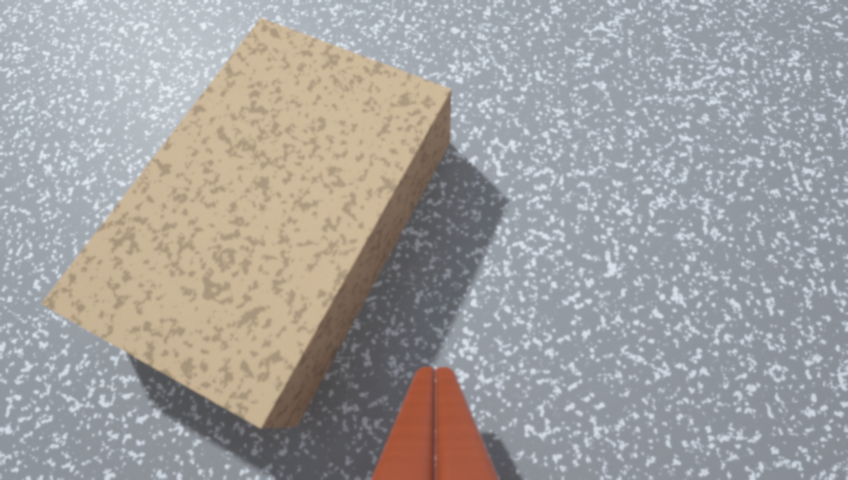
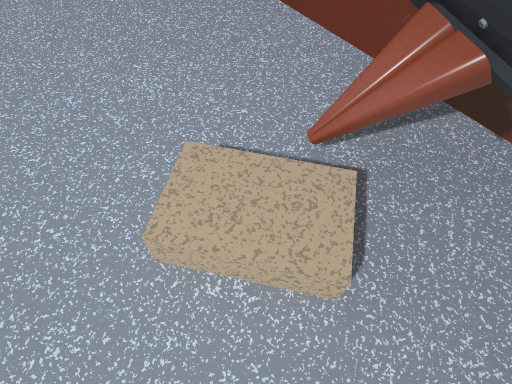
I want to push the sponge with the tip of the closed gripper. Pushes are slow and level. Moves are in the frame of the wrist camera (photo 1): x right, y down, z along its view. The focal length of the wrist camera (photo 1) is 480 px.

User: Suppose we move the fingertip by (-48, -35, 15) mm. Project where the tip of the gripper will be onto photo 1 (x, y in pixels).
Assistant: (272, 239)

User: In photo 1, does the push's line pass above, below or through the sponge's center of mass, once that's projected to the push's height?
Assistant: Below it

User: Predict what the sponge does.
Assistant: It slides, and turns clockwise by about 15° (seen from above).
